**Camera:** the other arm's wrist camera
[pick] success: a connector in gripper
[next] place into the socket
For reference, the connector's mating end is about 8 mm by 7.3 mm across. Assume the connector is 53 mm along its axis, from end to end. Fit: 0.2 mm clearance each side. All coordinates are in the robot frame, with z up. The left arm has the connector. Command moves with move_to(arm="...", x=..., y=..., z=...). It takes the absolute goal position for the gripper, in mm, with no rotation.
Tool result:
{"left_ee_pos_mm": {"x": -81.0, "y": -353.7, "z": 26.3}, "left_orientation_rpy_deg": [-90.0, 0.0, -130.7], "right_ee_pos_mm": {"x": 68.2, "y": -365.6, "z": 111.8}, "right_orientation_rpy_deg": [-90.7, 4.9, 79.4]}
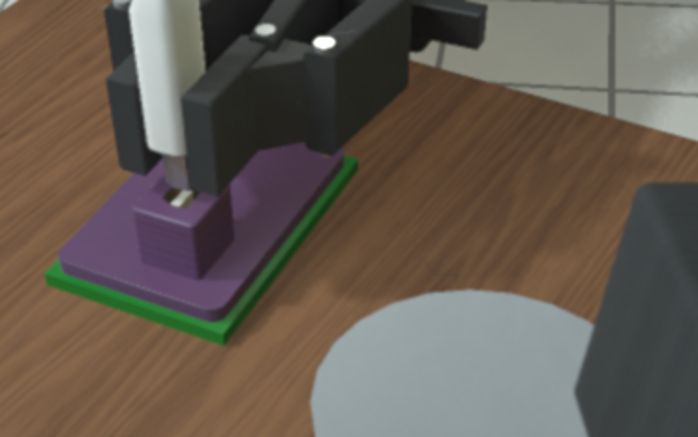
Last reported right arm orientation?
[-90.7, 4.9, 79.4]
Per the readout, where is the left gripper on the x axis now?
-81.0
